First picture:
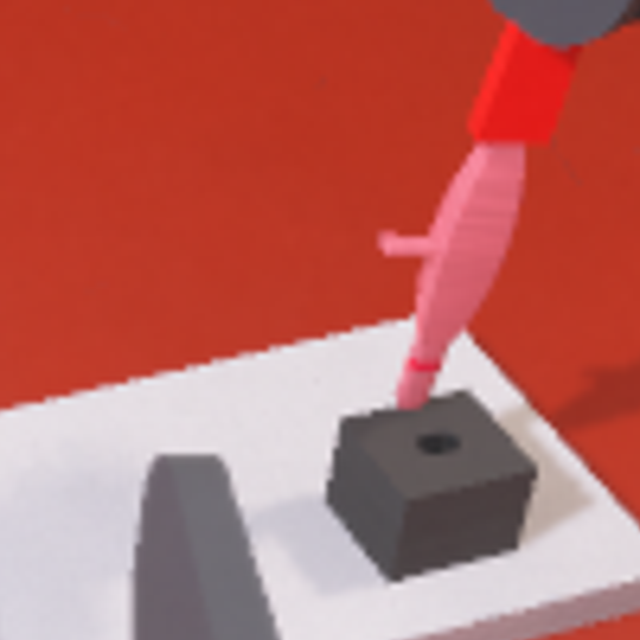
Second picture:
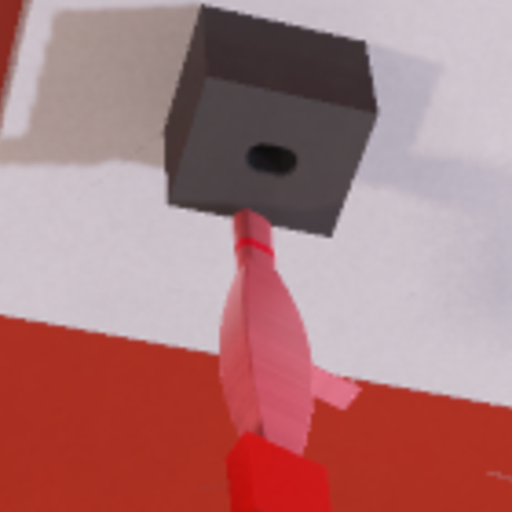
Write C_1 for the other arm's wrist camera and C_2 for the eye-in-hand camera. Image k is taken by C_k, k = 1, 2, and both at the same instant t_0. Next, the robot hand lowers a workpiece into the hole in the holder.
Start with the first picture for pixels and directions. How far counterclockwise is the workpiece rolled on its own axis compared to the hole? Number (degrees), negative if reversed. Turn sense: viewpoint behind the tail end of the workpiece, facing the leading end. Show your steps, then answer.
Across its leading end, its midline runs from (397, 403) to (420, 404)
Matched to the hole, that would run from (398, 406) to (419, 401)
So it's rolled about 16° clockwise
=> -16
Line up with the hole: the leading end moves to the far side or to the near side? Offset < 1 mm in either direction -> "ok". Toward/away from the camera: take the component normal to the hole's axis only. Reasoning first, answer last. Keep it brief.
The first picture: leading end at (408, 404), hole at (438, 443)
The second picture: leading end at (251, 218), hole at (271, 160)
Let g be the gap along the axis, d the offset away from the first picture's camera, and s the offset to the right in the first picture
s ≈ -3.6 mm
In the first picture it looks 3.1 mm out along the axis: 0.78 g + 0.62 d = 3.1
In the second picture it looks -2.3 mm across the axis (right is positive): -0.86 d - 0.5 s = -2.3
Solving: g = 0.2 mm, d = 4.8 mm
=> Near side
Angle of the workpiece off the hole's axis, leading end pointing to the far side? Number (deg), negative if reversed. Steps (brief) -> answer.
Leading end at (408, 404)
30 mm back along its center line: (494, 171)
If it were straight, that would be at (464, 151)
The difference has a component of 11.8 px to the near side
At about 6.07 px/mm, that's 11.8 / 6.07 = 1.9 mm
Its tail end leans asin(1.9 / 30) = 4° that way, so its leading end points to the far side
=> 4
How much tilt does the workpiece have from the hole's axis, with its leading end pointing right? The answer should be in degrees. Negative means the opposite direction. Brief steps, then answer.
Leading end at (408, 404)
30 mm back along its center line: (494, 171)
If it were straight, that would be at (464, 151)
The difference has a component of 33.8 px right
At about 11.23 px/mm, that's 33.8 / 11.23 = 3.0 mm
Its tail end leans asin(3.0 / 30) = 6° that way, so its leading end points left
=> -6
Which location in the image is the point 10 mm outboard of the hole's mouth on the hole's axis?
(457, 362)
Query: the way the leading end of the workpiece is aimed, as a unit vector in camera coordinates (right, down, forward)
[-0.09, 0.69, 0.72]
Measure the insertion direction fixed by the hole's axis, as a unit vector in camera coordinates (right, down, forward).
[-0.02, 0.76, 0.65]
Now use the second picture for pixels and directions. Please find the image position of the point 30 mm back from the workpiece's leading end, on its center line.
(272, 426)
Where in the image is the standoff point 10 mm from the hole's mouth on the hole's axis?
(279, 234)
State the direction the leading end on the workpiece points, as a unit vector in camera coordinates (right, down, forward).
[-0.08, -0.63, 0.77]
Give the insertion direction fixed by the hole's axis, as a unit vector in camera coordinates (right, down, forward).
[-0.09, -0.71, 0.69]
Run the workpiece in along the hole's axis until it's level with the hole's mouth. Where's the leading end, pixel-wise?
(250, 216)
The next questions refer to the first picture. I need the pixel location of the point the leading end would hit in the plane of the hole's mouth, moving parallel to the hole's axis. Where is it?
(408, 406)
